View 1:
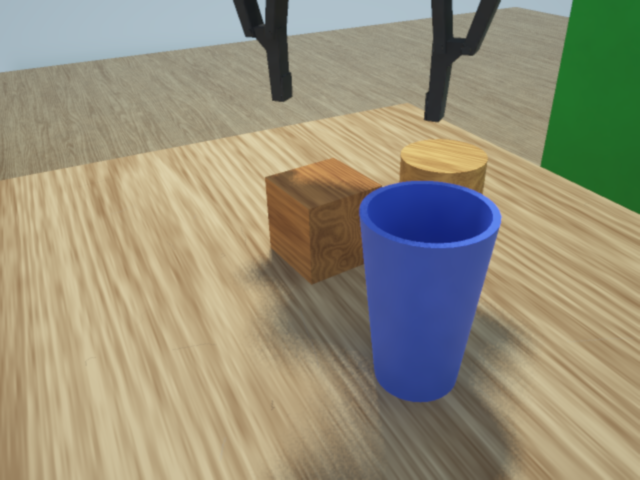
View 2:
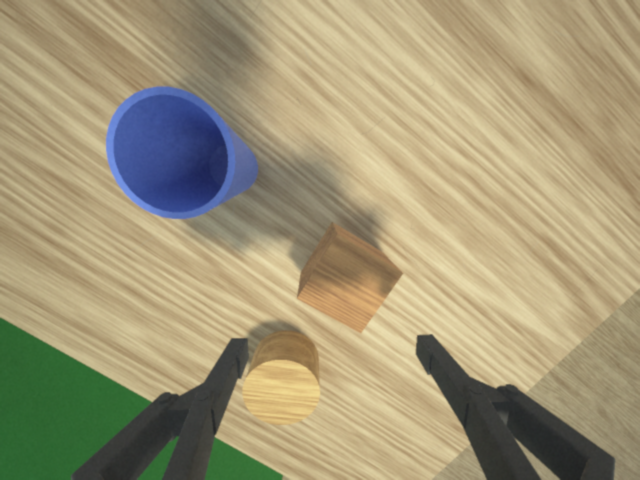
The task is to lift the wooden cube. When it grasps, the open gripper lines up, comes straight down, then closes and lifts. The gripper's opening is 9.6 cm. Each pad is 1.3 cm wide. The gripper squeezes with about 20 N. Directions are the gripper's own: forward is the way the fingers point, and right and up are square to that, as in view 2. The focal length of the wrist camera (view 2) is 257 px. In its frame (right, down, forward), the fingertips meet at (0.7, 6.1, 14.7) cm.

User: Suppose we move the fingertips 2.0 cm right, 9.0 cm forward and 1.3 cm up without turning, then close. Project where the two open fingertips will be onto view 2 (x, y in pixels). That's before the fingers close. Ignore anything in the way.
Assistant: (294, 271) and (400, 269)

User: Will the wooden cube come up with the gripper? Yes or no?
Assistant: Yes
